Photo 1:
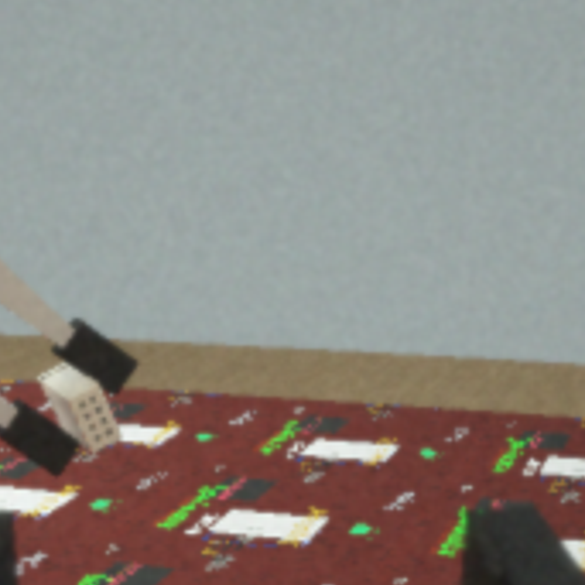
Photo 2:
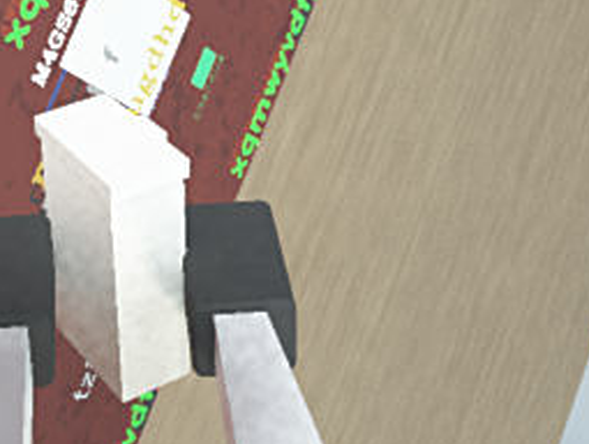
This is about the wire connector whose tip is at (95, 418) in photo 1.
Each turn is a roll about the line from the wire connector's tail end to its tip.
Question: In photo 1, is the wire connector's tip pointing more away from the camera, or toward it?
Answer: toward
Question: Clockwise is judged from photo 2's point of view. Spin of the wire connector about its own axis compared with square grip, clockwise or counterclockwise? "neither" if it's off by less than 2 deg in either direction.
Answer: counterclockwise
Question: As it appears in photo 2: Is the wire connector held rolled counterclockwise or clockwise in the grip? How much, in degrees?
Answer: counterclockwise, 28 deg
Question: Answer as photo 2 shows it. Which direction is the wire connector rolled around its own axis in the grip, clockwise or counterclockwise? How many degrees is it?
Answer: counterclockwise, 28 deg
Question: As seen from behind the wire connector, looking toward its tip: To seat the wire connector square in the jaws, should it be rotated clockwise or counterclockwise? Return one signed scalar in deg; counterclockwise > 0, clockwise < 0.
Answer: -28
